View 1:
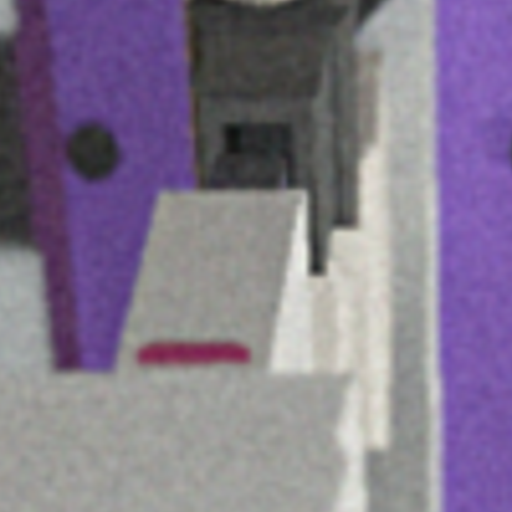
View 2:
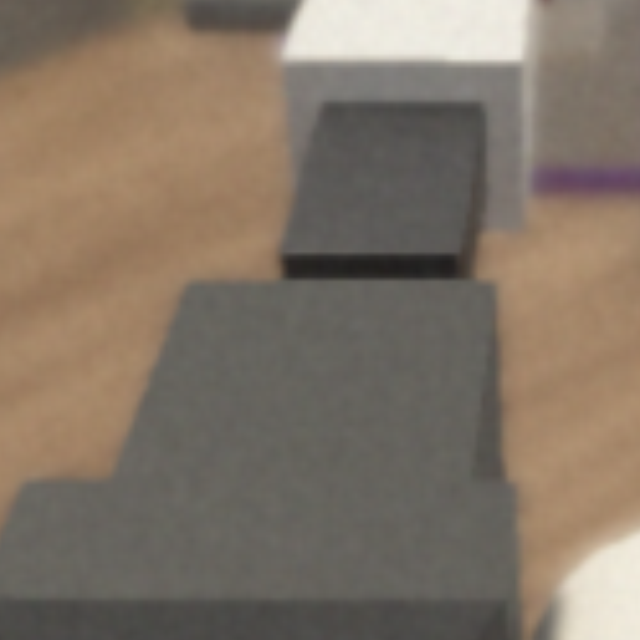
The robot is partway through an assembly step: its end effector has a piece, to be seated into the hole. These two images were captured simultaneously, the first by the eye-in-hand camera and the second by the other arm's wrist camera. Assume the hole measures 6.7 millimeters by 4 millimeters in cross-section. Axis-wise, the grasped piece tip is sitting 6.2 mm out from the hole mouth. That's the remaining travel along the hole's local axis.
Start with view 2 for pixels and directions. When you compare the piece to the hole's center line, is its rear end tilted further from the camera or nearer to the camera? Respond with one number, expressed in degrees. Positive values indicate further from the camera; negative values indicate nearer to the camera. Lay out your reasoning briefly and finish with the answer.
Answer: Tip at [371, 301]
30 mm back along its center line: [433, 25]
If it were straight, that would be at [436, 26]
The difference has a component of 0.1 px further from the camera
At about 22.31 px/mm, that's 0.1 / 22.31 = 0.0 mm
Its rear end leans asin(0.0 / 30) = 0° that way
So: 0
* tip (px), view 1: [254, 213]
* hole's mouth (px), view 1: [260, 187]
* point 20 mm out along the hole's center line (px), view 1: [239, 284]
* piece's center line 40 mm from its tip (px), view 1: [203, 457]
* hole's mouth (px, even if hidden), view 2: [351, 378]
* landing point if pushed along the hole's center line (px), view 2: [353, 378]
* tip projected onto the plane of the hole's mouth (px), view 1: [260, 186]
